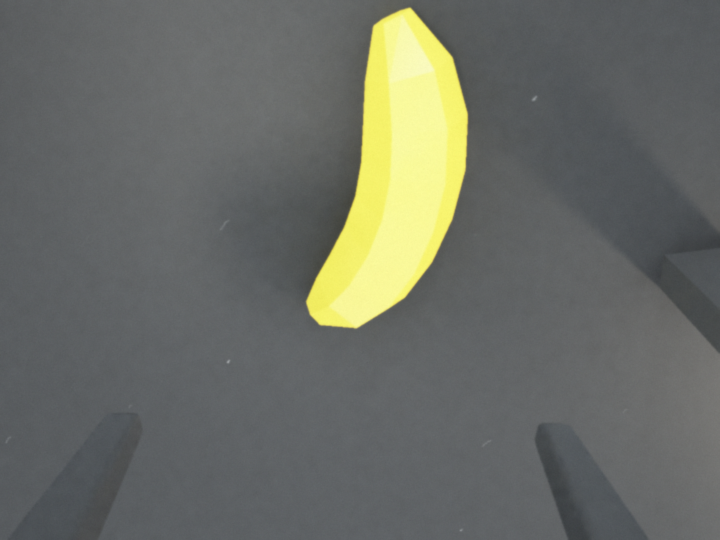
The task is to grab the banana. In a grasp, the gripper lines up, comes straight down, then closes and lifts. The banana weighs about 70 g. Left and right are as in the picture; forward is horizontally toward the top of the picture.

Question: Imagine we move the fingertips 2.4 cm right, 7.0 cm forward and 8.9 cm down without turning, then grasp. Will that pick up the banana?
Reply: No

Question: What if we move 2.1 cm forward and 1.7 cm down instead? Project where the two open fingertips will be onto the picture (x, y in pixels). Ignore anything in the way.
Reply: (147, 300) and (530, 311)
